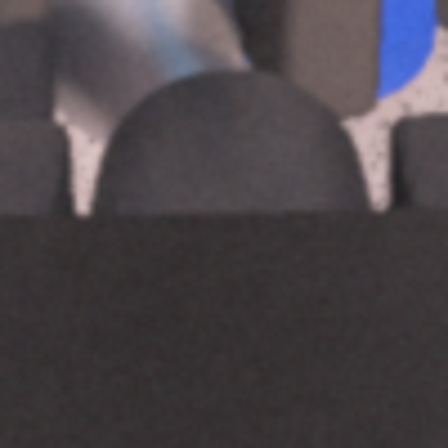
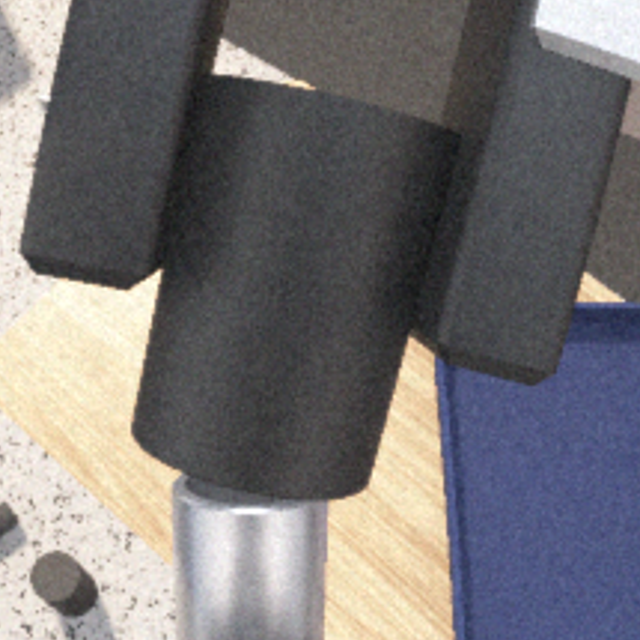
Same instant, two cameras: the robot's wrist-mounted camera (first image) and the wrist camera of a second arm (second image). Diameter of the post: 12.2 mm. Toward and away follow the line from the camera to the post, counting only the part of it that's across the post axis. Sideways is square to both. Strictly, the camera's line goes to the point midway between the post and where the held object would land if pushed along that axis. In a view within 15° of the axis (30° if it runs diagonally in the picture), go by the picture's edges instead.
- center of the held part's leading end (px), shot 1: [230, 197]
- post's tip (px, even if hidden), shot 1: [223, 185]
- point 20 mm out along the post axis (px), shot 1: [300, 307]
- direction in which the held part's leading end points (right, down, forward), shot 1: [-0.01, -0.25, 0.97]
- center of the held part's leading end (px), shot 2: [250, 454]
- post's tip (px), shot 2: [249, 482]
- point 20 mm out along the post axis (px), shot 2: [249, 218]
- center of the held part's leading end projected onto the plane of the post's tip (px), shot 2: [250, 482]
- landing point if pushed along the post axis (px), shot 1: [223, 185]
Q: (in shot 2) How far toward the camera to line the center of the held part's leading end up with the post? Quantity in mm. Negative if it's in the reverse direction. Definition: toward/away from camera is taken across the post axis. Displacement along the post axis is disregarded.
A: 0
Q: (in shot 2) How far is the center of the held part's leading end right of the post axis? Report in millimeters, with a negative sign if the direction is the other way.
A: 0
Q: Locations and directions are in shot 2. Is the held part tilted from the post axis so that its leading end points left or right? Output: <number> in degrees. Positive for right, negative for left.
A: -12
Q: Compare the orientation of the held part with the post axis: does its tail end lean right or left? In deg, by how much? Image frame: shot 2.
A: 12° right
